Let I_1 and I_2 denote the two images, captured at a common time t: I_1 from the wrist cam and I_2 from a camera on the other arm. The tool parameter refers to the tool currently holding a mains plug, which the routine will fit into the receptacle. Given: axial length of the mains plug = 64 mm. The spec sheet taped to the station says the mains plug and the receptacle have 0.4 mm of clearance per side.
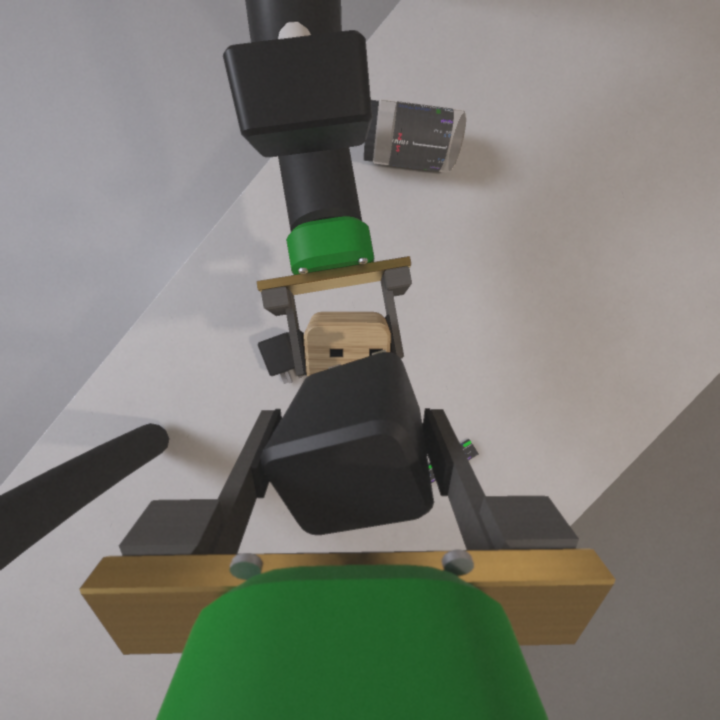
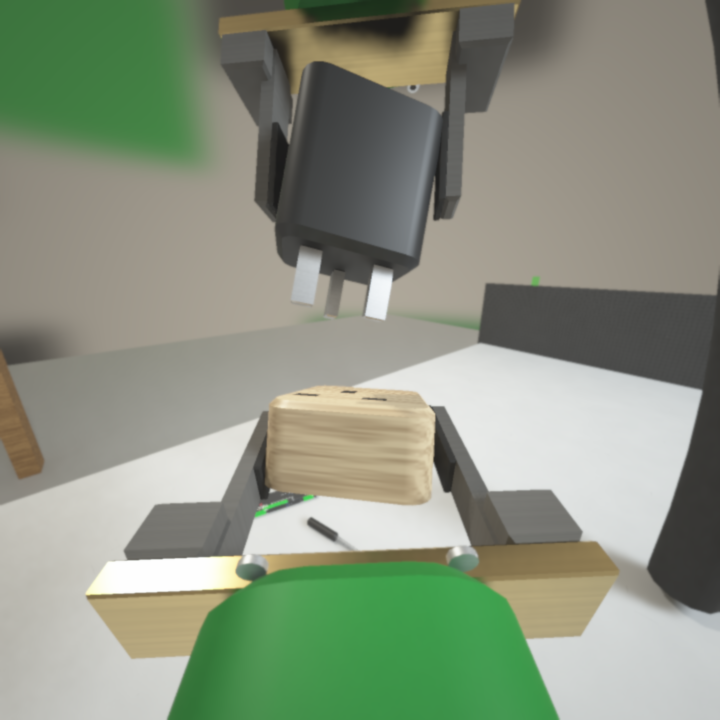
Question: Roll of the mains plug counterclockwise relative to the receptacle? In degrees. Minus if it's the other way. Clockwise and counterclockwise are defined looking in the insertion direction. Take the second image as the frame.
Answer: 22
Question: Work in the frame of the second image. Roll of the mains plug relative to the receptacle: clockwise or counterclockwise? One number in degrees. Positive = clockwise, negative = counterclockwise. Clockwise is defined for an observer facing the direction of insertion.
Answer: -22
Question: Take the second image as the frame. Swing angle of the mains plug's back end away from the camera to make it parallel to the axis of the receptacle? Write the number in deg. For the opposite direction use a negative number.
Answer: 2
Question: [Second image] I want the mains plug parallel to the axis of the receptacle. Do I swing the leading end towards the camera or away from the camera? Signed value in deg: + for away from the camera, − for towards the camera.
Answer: -2
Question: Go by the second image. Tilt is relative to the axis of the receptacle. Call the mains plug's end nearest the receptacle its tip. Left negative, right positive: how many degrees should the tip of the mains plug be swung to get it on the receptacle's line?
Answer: 7°
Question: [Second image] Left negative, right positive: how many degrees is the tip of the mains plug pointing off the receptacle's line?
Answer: -7°
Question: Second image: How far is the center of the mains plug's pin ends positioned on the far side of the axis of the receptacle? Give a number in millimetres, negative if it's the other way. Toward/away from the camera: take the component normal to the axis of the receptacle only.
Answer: -7
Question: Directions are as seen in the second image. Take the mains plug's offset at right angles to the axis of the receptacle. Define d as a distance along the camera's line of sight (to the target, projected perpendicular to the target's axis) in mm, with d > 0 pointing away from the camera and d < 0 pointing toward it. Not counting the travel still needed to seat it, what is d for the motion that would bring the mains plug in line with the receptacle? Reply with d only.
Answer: 7
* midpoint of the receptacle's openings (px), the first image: [356, 368]
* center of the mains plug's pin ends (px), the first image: [365, 378]
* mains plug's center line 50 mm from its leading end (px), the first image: [351, 453]
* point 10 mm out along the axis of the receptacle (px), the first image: [356, 376]
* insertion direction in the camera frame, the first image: [-0.02, -0.41, 0.91]
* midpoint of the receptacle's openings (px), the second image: [345, 393]
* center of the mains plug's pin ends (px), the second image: [333, 315]
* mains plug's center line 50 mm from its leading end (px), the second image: [359, 167]
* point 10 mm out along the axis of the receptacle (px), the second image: [346, 365]
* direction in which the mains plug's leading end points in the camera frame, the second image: [-0.17, 0.99, 0.00]
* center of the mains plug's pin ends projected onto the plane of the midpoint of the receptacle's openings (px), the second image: [329, 395]
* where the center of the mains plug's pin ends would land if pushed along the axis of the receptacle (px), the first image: [363, 356]
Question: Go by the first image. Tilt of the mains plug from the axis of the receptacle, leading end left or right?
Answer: right
